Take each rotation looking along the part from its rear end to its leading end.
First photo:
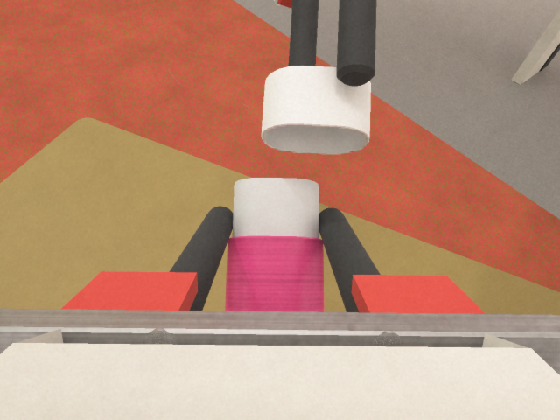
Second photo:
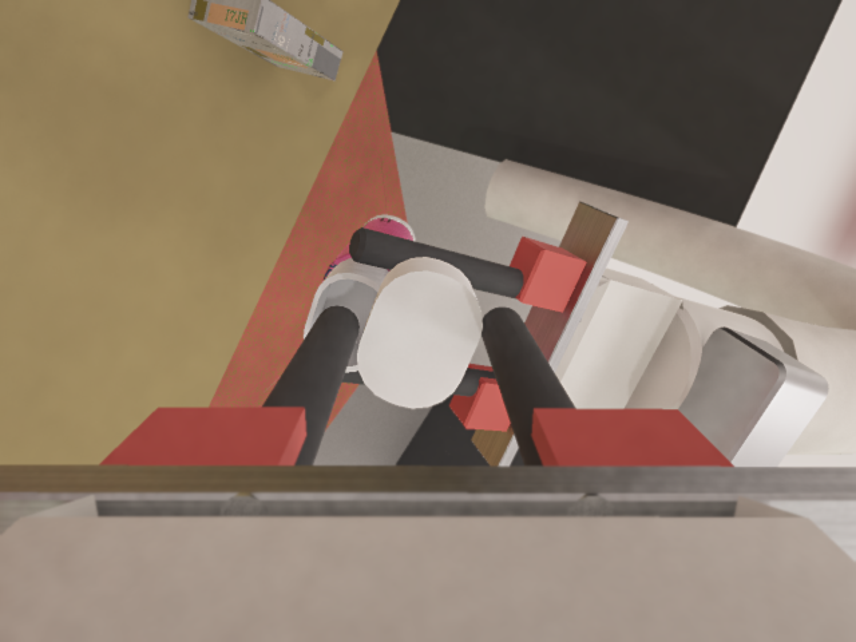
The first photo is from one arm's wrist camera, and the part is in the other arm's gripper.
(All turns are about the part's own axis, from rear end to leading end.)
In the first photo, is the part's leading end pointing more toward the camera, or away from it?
toward
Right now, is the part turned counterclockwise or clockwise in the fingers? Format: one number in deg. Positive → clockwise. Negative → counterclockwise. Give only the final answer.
22
